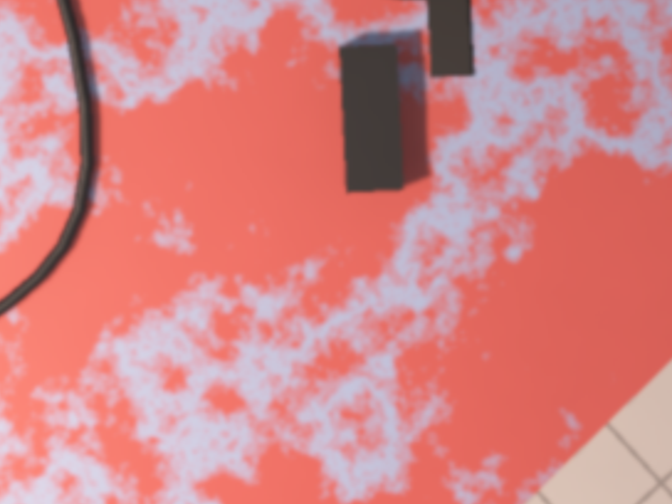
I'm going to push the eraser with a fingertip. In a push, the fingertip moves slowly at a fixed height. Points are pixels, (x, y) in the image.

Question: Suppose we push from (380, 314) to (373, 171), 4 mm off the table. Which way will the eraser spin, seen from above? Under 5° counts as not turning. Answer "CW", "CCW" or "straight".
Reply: straight
